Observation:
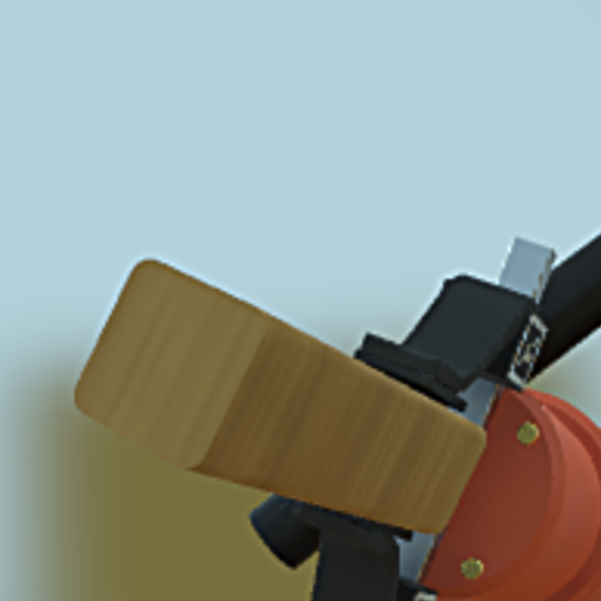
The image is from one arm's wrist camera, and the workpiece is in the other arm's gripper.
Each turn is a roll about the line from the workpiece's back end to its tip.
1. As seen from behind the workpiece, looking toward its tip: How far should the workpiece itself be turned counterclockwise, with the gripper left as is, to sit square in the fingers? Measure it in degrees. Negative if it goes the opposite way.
-5
